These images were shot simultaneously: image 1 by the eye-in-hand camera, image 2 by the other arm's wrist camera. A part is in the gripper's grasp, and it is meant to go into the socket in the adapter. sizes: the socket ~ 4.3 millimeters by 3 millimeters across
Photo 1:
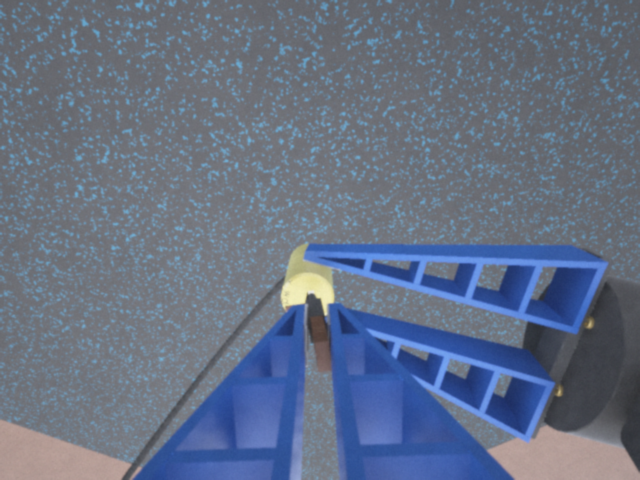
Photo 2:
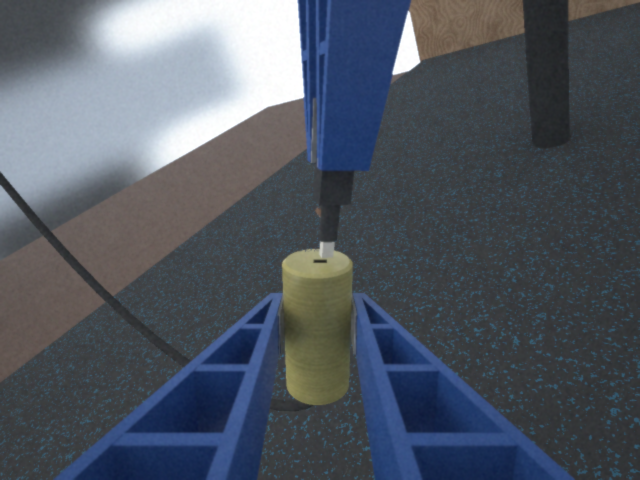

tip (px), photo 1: (311, 295)
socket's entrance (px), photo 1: (309, 297)
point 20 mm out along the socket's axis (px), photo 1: (308, 318)
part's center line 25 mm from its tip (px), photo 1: (315, 318)
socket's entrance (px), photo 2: (320, 261)
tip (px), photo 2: (326, 256)
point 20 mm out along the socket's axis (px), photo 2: (320, 199)
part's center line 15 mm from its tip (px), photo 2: (330, 211)
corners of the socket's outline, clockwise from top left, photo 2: (313, 259), (326, 259), (326, 263), (313, 263)
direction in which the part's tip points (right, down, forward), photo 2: [-0.08, 0.91, 0.40]
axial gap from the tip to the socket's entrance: 2 mm
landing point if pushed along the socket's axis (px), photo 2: (326, 261)
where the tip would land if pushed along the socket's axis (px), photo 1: (311, 293)
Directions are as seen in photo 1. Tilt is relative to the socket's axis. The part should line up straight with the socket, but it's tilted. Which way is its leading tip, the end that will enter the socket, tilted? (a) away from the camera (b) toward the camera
a
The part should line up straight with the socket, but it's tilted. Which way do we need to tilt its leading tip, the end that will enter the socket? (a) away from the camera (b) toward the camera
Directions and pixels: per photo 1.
b
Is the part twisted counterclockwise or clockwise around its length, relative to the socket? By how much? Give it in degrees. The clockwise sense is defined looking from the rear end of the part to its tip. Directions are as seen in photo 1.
19 deg counterclockwise
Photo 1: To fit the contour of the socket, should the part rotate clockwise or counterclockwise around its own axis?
clockwise
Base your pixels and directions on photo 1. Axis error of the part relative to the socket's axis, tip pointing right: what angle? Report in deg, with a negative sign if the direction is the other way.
-5
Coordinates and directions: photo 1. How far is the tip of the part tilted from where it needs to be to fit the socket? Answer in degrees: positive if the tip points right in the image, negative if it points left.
-5°
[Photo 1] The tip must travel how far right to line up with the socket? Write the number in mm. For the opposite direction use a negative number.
-1
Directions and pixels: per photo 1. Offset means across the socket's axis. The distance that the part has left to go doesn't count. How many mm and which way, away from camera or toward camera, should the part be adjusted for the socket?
2 mm away from the camera.
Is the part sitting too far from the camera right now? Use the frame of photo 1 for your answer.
No
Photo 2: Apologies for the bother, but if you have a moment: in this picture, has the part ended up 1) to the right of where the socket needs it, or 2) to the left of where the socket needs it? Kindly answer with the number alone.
1
